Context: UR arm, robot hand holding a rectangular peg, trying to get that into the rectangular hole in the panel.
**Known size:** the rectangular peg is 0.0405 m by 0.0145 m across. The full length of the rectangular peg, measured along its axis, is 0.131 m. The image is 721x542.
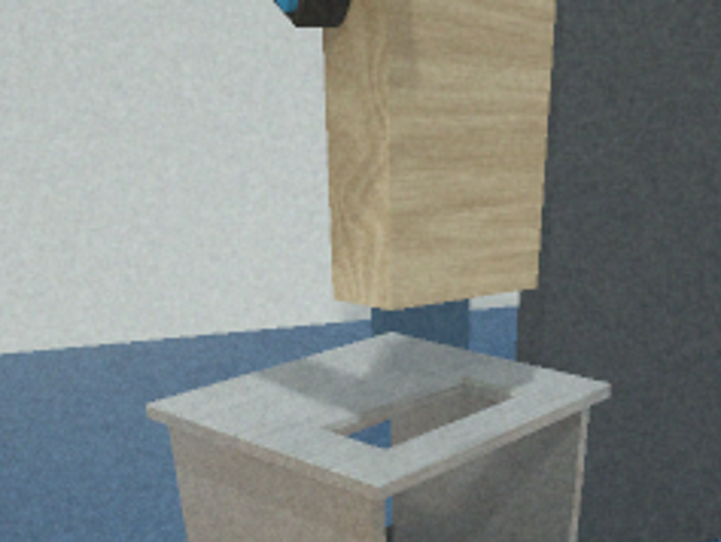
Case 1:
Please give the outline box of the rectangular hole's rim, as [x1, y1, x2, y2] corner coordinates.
[326, 378, 520, 446]

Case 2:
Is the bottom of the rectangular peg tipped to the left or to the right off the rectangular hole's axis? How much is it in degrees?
left, 1°

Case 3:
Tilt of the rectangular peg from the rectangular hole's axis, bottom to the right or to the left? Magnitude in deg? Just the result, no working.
left, 1°

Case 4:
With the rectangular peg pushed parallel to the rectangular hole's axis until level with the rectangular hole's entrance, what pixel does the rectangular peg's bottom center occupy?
x=439, y=404

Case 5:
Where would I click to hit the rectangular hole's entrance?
x=427, y=409

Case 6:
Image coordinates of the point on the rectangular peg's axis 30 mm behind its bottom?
x=443, y=101

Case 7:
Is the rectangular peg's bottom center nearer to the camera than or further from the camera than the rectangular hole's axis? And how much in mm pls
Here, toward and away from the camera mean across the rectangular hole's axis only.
further, 3 mm

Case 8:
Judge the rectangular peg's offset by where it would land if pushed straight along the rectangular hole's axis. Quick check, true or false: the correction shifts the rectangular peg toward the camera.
True

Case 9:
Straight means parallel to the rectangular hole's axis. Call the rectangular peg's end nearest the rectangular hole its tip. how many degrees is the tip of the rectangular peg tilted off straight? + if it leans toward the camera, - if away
+4°

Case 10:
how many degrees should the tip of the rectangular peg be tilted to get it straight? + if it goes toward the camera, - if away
-4°
